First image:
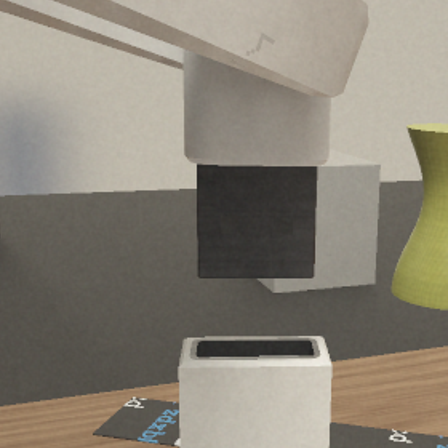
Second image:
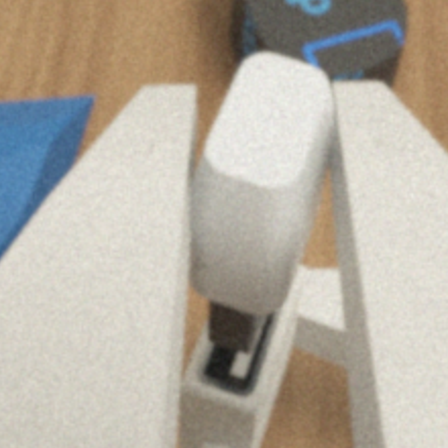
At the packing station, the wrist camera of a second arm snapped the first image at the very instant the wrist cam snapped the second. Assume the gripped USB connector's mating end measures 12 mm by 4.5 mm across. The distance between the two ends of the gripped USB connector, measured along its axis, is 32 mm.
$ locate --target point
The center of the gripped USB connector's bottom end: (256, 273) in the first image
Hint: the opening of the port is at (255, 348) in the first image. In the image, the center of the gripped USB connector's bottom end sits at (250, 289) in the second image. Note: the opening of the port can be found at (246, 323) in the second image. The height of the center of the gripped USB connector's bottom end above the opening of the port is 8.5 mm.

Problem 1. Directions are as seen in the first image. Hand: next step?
It's lined up and straight, so slide it straight in.
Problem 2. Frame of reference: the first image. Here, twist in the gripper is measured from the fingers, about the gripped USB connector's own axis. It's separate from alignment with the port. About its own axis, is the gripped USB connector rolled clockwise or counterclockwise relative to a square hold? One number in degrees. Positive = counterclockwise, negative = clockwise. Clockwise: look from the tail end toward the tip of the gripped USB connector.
-20.3
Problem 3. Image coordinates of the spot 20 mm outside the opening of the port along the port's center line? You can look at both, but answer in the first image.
(257, 164)
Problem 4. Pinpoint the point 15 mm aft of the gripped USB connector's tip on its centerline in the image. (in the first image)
(257, 129)
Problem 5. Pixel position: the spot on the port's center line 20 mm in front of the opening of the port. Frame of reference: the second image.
(256, 235)
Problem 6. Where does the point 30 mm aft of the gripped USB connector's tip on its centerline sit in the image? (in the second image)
(268, 130)
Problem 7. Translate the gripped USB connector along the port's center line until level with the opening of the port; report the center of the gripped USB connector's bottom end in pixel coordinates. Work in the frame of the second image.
(246, 323)
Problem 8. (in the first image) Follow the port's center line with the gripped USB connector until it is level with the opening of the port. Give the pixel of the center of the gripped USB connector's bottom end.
(255, 348)
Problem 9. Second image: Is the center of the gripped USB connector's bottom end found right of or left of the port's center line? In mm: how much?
0 mm
